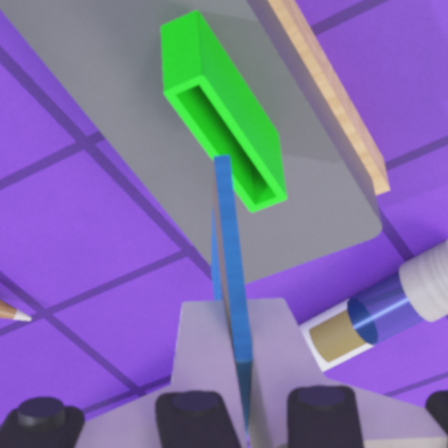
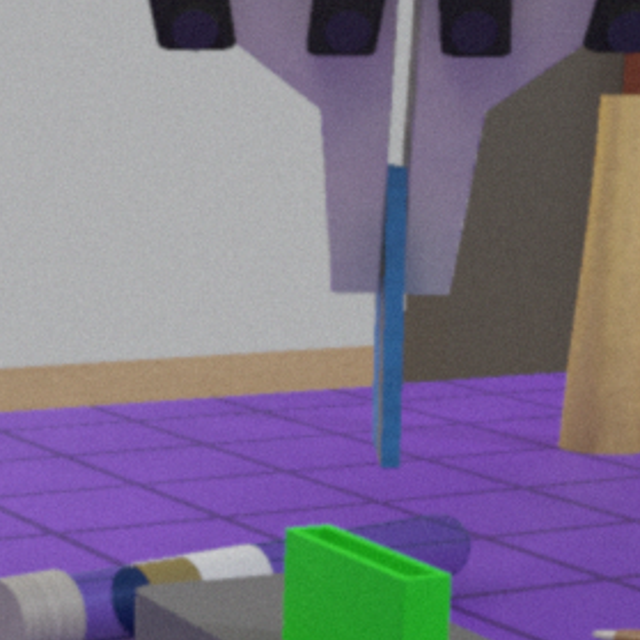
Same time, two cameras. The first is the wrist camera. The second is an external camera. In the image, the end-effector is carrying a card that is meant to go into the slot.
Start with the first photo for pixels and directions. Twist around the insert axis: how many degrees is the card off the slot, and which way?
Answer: 27.4°, clockwise
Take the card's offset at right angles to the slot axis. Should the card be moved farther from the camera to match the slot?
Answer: No
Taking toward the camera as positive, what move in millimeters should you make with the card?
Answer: 1.6 mm
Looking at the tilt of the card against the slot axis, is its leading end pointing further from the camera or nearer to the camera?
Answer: Nearer
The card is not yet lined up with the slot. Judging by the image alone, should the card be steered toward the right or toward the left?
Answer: Toward the right
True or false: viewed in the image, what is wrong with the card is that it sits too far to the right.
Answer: False
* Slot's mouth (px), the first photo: x=228, y=148
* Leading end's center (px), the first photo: x=219, y=214
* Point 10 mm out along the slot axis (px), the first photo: x=233, y=199
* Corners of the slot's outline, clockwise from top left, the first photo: x=174, y=94, x=199, y=84, x=277, y=196, x=255, y=205
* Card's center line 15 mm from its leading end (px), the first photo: x=228, y=302
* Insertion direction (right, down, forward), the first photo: [-0.04, -0.78, 0.62]
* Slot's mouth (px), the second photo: x=364, y=551
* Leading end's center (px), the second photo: x=385, y=453
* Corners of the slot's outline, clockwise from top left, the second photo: x=298, y=529, x=325, y=527, x=437, y=574, x=407, y=576
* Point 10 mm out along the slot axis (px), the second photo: x=368, y=464
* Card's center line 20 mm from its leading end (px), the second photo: x=389, y=275
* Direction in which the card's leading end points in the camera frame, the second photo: [0.01, 0.98, 0.22]
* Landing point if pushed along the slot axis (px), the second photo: x=381, y=548
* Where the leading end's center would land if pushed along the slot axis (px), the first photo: x=214, y=157
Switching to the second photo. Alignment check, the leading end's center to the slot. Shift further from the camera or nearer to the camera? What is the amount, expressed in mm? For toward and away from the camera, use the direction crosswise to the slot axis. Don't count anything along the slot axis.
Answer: 1.9 mm nearer
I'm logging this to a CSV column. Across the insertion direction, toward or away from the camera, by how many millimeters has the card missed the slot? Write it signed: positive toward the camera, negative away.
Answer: -1.9
